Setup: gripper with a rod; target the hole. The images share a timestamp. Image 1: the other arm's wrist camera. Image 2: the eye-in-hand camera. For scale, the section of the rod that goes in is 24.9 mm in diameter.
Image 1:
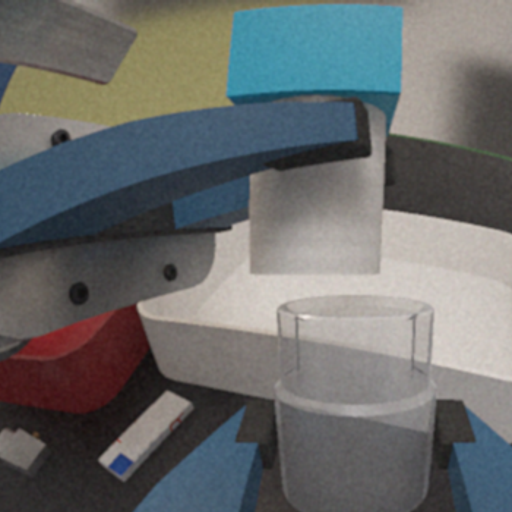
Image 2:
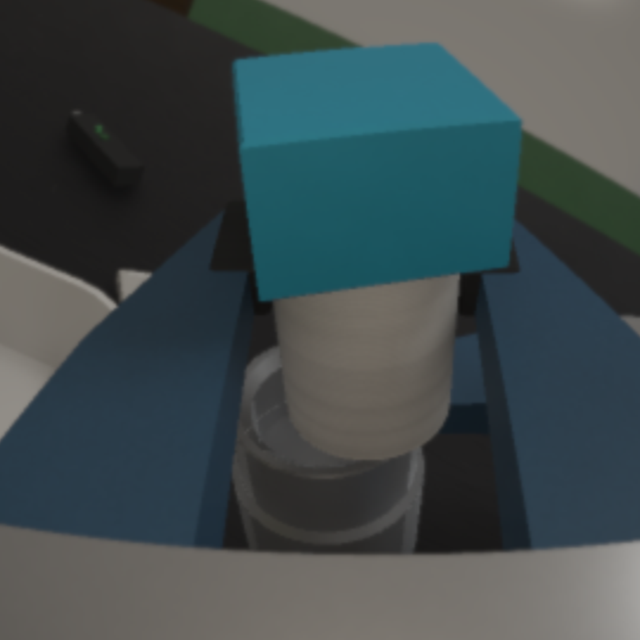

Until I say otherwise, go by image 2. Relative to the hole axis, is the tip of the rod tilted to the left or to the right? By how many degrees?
right, 2 deg
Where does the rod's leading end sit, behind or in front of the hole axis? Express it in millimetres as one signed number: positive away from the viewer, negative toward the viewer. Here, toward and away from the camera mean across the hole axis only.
-7
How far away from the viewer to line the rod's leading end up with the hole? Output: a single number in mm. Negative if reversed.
7
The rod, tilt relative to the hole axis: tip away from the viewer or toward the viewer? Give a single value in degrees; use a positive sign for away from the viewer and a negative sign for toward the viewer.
-1
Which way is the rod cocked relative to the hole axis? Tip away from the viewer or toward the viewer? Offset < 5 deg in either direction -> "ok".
ok
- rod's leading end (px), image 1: x=314, y=272
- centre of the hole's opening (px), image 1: x=355, y=304
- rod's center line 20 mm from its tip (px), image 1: x=317, y=170
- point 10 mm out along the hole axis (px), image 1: x=355, y=256
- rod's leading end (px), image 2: x=368, y=397
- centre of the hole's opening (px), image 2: x=324, y=398
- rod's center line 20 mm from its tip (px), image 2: x=365, y=293
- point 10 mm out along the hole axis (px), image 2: x=322, y=355
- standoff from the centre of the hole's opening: 7 mm
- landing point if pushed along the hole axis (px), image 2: x=367, y=428
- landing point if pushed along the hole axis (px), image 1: x=315, y=308
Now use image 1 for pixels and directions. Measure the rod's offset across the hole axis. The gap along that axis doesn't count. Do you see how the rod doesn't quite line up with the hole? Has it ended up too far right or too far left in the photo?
It's ended up too far left.
